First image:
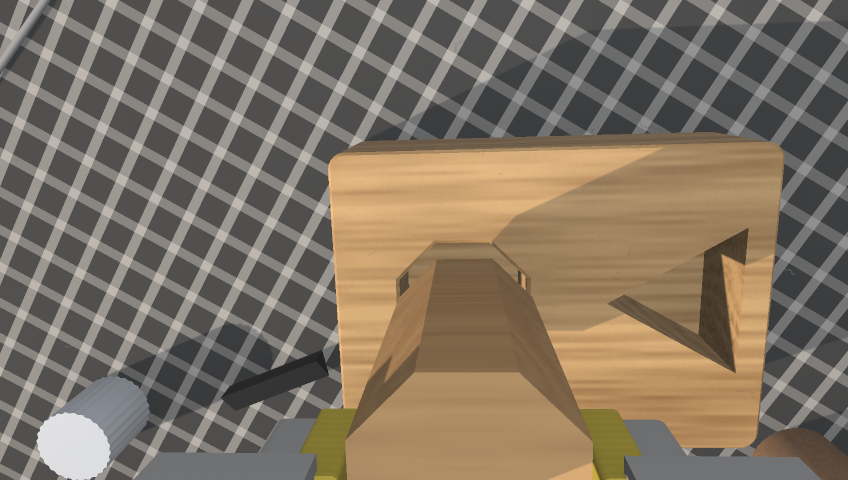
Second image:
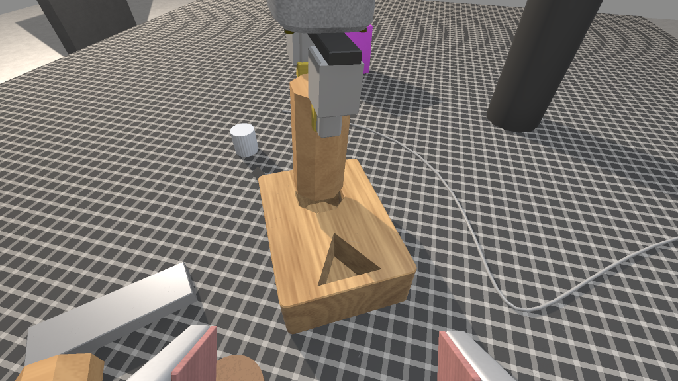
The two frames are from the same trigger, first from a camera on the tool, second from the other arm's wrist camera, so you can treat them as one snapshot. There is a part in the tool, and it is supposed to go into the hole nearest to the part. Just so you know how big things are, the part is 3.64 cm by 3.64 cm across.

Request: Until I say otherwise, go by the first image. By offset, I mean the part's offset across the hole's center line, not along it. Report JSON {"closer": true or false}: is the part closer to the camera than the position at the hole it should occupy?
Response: {"closer": false}

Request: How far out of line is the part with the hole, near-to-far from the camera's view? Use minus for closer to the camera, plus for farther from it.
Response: +1.0 mm

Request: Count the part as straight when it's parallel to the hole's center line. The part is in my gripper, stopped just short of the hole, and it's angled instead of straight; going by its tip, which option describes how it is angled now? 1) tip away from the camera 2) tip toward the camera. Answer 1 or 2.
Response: 1

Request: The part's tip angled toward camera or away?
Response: away

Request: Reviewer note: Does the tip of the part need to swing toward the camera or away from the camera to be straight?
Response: The tip needs to swing 4° toward the camera.
